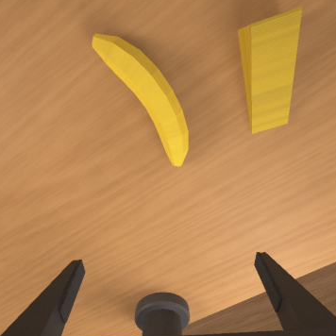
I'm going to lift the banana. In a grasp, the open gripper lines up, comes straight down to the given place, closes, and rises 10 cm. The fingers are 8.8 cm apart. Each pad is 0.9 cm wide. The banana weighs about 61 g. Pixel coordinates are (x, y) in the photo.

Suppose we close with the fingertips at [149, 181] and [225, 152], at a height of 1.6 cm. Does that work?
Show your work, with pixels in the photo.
Way in: clear.
Between the pads: nothing. They close 0.5 cm short of it.
Answer: No
